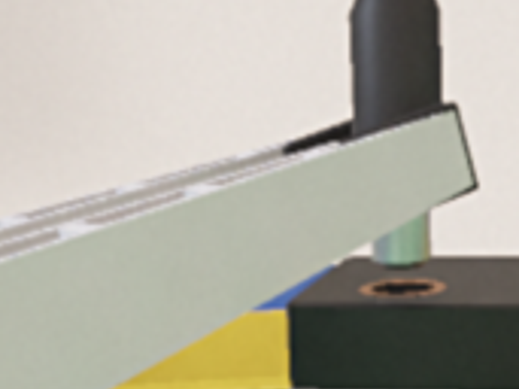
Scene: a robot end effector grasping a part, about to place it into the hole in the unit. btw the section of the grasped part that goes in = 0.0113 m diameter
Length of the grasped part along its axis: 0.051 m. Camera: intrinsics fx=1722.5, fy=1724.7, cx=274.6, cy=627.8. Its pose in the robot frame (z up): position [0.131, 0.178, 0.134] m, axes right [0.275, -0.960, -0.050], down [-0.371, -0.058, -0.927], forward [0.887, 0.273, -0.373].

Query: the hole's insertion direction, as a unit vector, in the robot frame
[0.00, 0.00, -1.00]
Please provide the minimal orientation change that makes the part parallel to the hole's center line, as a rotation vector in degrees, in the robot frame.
[0, 0, 0]
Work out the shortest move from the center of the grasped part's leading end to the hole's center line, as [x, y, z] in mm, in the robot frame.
[-0.1, -0.1, 0.0]
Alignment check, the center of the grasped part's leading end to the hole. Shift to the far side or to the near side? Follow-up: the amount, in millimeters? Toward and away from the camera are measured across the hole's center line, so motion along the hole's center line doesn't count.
Can't tell exactly from this view: somewhere between 7.0 mm to the near side and 6.0 mm to the far side. A closer look or another angle would help.
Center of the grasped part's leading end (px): (401, 266)
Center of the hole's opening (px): (402, 288)
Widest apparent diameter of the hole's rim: 64 px
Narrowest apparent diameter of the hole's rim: 12 px
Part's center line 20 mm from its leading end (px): (398, 155)
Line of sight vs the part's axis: 80°
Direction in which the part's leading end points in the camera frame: [0.06, 0.93, 0.37]
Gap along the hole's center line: 4.0 mm
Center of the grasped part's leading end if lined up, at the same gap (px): (402, 266)
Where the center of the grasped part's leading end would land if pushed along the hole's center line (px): (402, 288)
